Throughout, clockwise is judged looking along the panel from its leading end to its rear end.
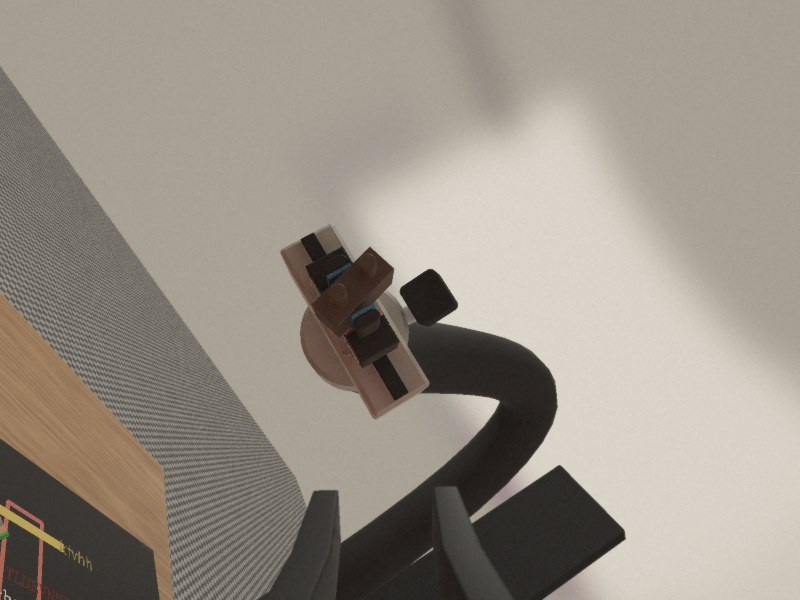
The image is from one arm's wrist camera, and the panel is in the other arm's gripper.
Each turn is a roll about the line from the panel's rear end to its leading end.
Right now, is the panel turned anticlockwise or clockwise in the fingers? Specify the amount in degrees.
anticlockwise, 16 degrees

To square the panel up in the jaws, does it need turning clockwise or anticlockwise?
clockwise
